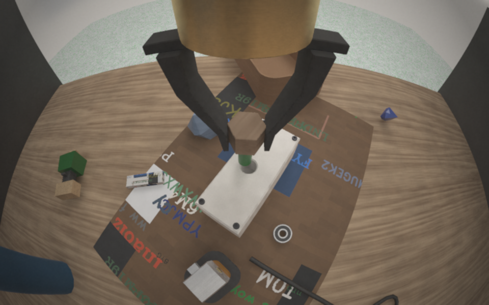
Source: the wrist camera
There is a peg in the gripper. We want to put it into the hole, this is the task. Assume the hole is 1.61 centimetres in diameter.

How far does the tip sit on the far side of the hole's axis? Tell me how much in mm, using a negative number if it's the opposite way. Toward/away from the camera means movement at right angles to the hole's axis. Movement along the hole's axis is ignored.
4

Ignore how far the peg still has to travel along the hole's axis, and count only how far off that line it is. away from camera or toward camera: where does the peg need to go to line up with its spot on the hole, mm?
toward camera, 4 mm
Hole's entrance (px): [248, 166]
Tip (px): [244, 160]
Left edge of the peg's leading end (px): [238, 160]
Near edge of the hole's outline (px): [248, 173]
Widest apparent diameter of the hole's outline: 16 px
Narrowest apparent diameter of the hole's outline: 14 px
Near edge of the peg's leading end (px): [244, 166]
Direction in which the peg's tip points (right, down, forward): [-0.03, 0.48, 0.88]
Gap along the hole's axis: 5 mm
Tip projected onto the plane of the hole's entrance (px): [244, 162]
